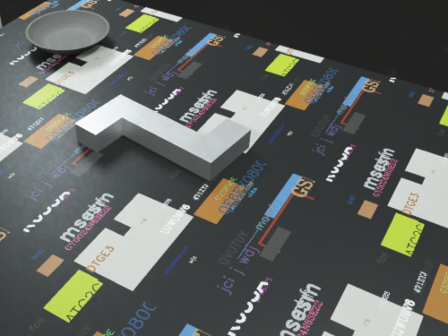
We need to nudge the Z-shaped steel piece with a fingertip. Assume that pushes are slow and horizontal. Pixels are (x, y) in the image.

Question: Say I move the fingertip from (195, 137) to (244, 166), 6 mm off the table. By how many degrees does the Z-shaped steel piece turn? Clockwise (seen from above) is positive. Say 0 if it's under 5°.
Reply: 16
